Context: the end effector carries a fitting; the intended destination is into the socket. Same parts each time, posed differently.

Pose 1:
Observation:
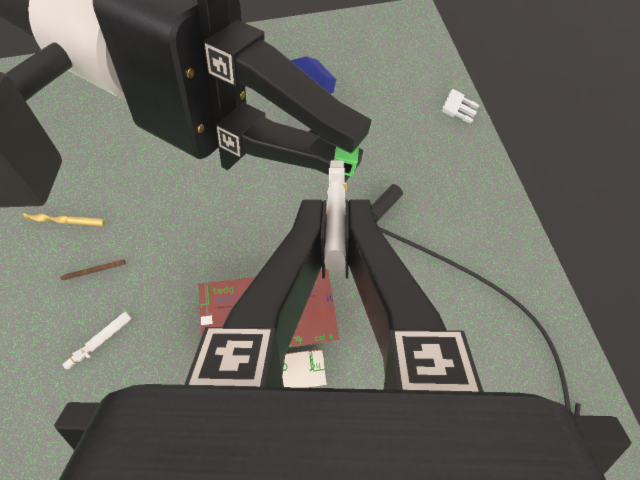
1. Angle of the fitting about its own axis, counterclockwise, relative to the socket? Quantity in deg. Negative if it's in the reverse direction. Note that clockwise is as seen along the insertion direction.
13

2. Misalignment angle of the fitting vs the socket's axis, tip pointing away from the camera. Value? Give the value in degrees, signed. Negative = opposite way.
20

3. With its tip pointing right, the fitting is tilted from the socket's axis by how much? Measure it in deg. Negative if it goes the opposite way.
-3
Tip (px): [337, 166]
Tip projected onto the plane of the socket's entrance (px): [337, 164]

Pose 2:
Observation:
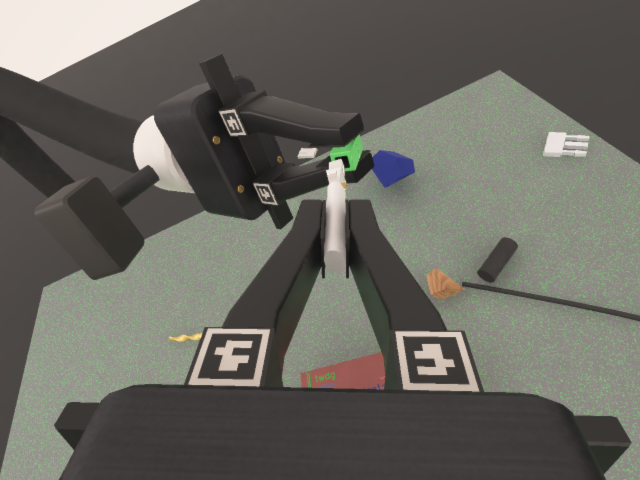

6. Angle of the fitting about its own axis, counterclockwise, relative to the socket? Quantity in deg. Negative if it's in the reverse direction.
2

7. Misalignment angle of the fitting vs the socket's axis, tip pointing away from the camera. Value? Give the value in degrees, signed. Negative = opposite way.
7

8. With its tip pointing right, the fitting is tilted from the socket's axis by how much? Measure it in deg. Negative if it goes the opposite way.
-10
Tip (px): [337, 166]
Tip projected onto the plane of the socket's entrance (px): [338, 163]

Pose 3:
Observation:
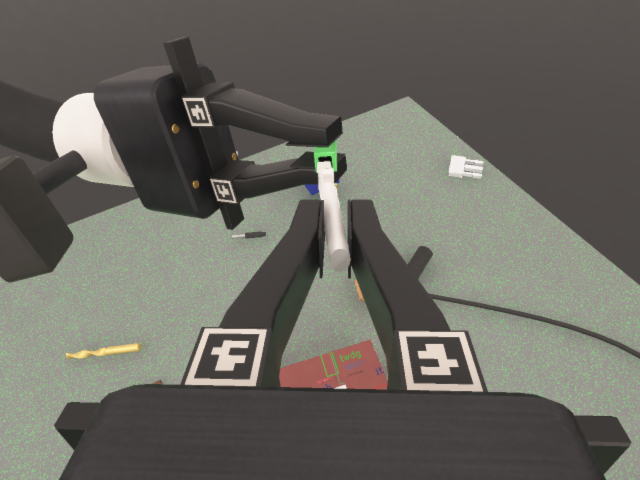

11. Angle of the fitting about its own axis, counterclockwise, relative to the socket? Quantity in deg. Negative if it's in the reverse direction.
-3

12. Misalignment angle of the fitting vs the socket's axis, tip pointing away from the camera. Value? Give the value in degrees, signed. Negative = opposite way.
1

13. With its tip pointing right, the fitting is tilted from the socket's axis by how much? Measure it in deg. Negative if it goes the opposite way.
-6
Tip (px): [323, 167]
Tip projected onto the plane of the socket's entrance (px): [324, 164]

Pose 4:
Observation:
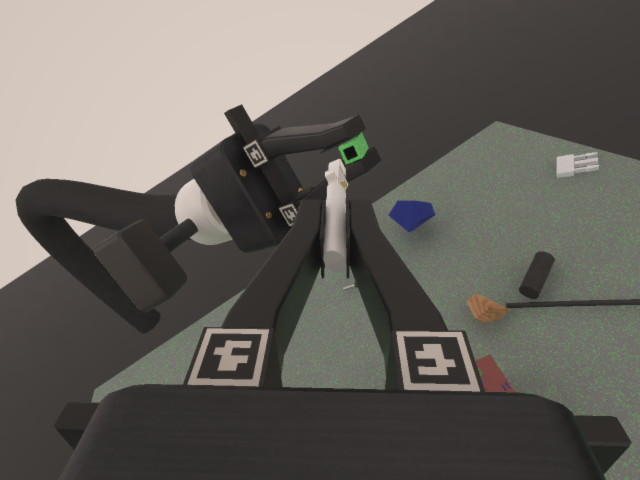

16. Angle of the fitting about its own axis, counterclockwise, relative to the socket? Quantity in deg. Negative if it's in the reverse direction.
-1

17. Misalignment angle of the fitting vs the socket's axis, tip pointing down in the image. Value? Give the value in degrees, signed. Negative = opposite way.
-10

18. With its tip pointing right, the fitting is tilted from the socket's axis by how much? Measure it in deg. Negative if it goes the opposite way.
-11
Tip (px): [337, 166]
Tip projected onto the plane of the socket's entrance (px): [348, 150]

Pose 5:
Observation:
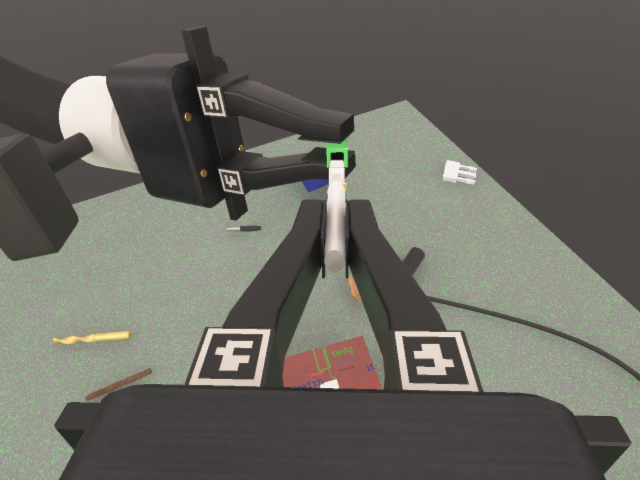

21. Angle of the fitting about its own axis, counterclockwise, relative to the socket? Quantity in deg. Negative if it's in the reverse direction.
0

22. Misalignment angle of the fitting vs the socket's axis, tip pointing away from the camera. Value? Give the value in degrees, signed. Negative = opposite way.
0

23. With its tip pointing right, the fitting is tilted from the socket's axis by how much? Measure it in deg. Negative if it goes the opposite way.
0
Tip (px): [337, 166]
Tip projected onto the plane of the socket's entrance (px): [337, 158]
